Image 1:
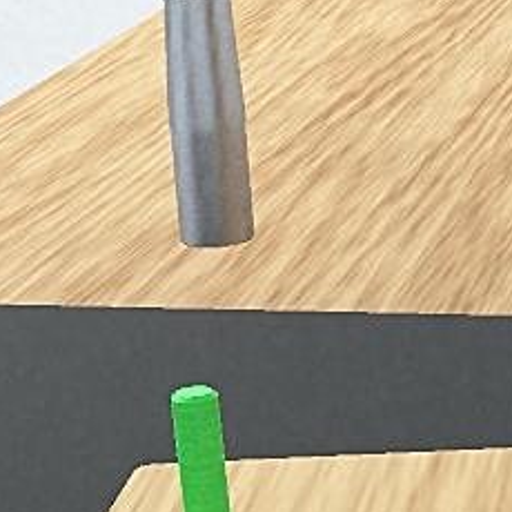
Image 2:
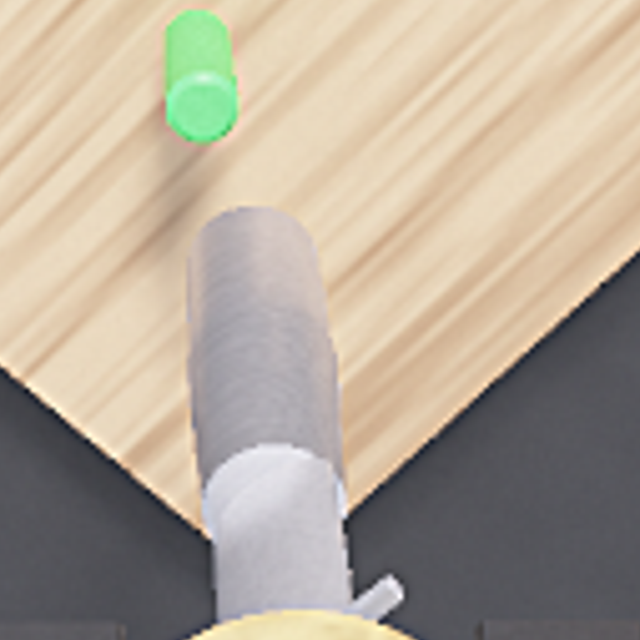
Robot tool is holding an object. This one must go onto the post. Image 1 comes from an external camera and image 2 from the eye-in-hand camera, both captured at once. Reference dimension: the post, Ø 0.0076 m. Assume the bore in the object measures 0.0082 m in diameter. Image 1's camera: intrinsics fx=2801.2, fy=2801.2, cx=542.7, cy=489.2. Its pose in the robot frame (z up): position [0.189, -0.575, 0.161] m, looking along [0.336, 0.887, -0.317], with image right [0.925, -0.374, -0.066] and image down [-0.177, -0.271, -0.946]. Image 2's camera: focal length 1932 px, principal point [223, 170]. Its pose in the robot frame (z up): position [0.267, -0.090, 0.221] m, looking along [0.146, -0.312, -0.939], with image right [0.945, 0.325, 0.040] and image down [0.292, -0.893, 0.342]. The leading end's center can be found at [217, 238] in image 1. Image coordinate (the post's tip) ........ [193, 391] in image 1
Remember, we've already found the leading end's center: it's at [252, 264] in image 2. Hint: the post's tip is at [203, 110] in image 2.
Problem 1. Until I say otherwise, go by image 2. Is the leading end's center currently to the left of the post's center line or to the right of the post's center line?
right
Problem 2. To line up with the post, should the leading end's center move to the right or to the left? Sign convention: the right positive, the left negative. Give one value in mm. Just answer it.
-3
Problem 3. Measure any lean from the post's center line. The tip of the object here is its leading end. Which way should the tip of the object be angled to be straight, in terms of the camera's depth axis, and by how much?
Away from the camera, 3°
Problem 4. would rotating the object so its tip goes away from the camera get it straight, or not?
yes
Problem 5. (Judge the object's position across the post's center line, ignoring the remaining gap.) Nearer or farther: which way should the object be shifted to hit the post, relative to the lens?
Nearer
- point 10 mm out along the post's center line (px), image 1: [187, 332]
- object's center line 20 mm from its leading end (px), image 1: [206, 114]
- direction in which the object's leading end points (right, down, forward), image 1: [0.04, 0.93, 0.37]
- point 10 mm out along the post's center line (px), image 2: [206, 143]
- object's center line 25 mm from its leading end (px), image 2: [265, 405]
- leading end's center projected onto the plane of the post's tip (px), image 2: [239, 166]
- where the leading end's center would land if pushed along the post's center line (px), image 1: [233, 392]
